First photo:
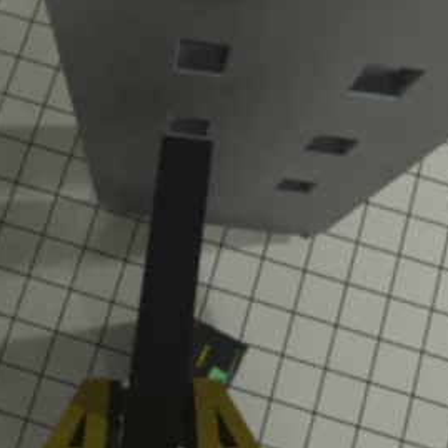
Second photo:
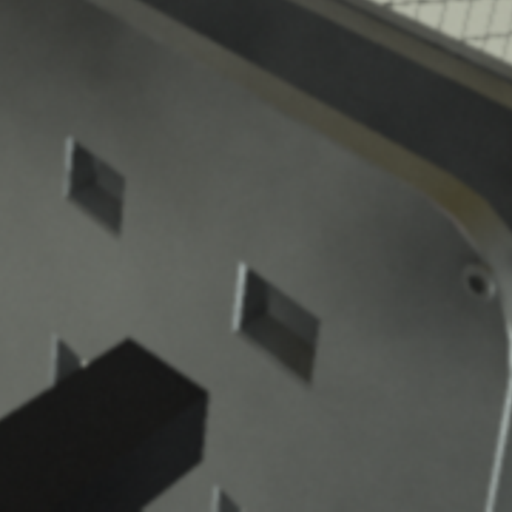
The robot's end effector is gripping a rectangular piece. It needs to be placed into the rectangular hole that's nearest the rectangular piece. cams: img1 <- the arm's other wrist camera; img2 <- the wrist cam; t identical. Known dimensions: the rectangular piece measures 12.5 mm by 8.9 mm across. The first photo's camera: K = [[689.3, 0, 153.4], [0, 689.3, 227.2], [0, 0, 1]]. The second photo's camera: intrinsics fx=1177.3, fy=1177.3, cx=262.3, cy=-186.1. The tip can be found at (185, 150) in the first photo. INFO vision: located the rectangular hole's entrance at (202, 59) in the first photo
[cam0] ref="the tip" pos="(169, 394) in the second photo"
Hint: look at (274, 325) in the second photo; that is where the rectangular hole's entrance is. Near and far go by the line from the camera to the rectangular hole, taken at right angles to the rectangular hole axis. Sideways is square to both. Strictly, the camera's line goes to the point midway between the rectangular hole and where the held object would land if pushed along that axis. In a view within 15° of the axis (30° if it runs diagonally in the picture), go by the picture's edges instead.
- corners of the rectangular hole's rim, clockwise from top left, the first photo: (179, 40), (231, 46), (222, 76), (176, 70)
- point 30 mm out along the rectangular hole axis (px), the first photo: (182, 212)
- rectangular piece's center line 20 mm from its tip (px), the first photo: (172, 256)
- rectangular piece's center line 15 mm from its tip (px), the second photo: (68, 466)
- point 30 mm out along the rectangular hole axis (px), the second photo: (79, 435)
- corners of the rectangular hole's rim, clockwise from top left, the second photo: (242, 267), (316, 321), (307, 387), (235, 330)
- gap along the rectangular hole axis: 19 mm
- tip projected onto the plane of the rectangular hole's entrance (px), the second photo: (286, 327)
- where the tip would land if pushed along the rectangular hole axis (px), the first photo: (198, 54)
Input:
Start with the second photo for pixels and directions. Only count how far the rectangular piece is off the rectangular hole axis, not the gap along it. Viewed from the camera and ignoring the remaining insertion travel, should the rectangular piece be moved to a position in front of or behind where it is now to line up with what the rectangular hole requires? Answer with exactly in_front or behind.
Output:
behind
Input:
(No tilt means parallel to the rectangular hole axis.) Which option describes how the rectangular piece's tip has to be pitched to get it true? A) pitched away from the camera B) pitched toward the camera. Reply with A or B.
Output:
B
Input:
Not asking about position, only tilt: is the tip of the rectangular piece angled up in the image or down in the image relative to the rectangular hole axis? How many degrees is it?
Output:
5° up
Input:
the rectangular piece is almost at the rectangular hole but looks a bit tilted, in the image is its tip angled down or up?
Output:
its tip is angled up.
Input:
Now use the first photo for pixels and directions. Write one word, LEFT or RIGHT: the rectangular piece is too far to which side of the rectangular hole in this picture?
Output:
LEFT
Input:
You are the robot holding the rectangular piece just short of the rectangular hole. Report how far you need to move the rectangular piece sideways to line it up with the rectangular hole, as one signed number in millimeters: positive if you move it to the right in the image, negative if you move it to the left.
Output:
+1 mm
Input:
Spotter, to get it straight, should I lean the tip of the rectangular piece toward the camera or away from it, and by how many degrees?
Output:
Toward the camera, 6°
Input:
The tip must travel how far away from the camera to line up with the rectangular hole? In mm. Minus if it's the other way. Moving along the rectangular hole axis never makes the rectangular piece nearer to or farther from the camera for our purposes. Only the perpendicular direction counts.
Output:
2
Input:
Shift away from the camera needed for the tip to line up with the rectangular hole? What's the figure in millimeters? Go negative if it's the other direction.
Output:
2
